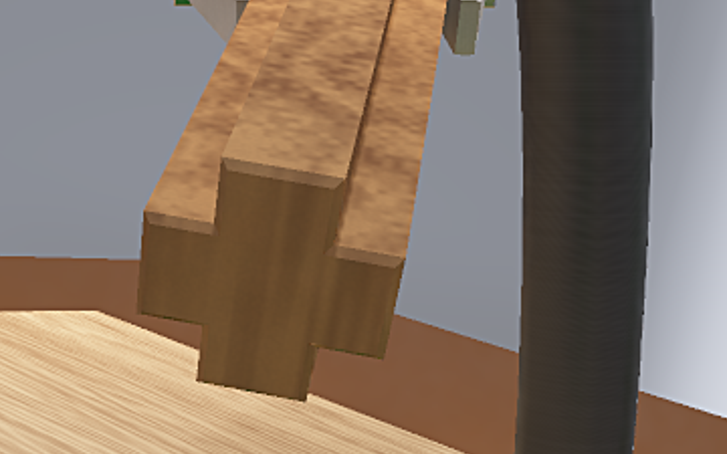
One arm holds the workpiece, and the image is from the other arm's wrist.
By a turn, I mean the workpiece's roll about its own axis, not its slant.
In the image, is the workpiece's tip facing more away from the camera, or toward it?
toward
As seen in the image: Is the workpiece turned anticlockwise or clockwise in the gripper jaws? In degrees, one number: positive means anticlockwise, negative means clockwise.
-5
